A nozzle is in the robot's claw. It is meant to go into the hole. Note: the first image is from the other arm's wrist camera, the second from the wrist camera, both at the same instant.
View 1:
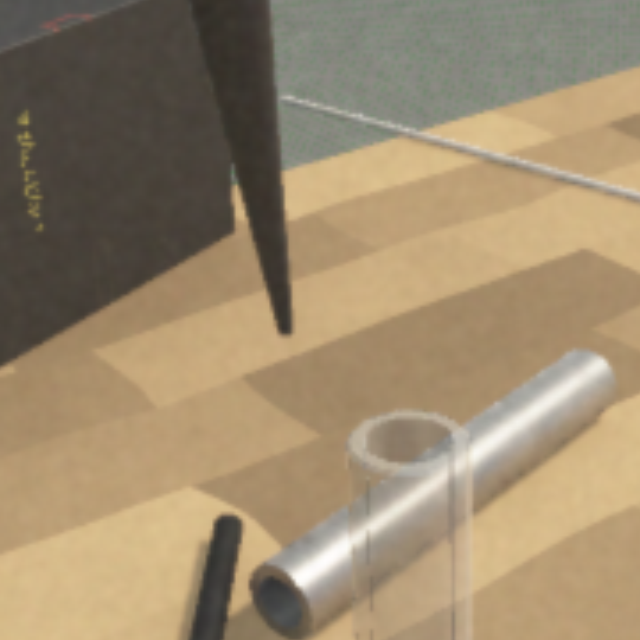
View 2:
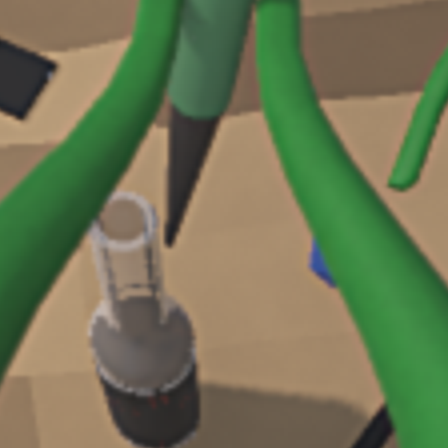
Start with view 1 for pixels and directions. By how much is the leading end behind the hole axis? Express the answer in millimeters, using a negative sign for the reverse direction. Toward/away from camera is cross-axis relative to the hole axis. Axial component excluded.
4.8
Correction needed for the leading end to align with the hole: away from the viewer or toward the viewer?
toward
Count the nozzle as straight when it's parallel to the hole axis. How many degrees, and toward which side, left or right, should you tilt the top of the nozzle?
5 degrees, right
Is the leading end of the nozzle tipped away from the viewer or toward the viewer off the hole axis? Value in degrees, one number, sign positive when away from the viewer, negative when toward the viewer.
7
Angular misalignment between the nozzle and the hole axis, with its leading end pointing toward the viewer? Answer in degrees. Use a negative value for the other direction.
-7
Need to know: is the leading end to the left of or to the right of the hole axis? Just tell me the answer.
left
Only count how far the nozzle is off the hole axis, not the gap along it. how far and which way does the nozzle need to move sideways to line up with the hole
11.8 mm right
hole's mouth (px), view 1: (408,439)
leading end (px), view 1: (286,331)
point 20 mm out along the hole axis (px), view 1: (404,260)
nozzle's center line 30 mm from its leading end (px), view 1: (239,61)
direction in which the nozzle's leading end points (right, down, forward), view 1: [0.09, 0.83, 0.55]
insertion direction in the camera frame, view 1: [0.01, 0.90, 0.44]
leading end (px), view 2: (169,243)
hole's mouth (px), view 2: (122,220)
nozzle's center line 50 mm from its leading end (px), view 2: (207,56)
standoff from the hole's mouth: 10.4 mm
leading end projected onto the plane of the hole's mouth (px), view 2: (171,268)
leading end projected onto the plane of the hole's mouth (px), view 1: (291,420)
